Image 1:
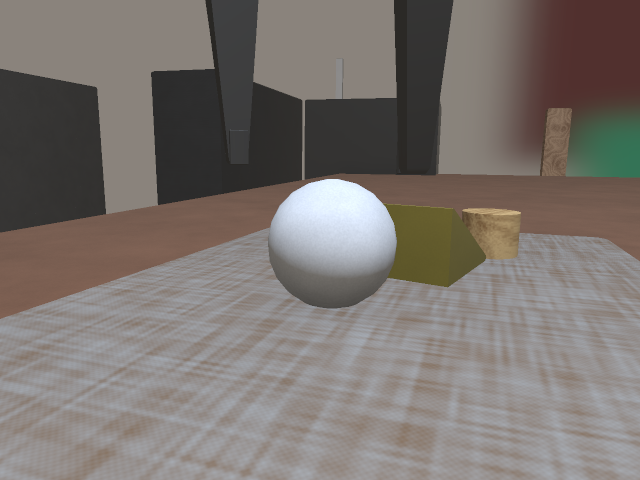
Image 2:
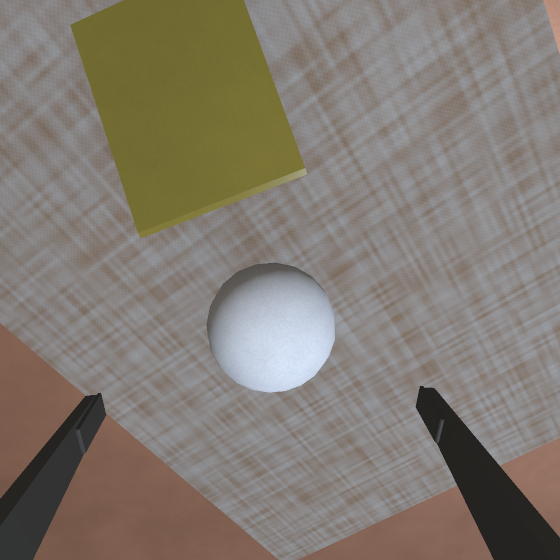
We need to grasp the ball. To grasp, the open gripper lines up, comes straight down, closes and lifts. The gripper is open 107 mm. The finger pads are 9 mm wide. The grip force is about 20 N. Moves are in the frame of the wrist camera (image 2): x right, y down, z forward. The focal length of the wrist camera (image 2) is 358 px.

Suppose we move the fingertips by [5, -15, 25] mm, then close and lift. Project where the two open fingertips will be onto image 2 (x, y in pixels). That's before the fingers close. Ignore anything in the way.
[147, 345] and [407, 341]

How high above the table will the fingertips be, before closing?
27 mm

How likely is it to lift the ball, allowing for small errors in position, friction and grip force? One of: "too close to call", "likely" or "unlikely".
likely

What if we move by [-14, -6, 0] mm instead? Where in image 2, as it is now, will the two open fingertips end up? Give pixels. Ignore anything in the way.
[62, 386] and [376, 379]

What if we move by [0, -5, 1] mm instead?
[105, 388] and [416, 381]

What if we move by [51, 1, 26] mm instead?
[259, 383] and [514, 377]

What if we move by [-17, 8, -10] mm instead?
[31, 441] and [375, 431]

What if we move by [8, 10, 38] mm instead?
[163, 396] and [402, 390]
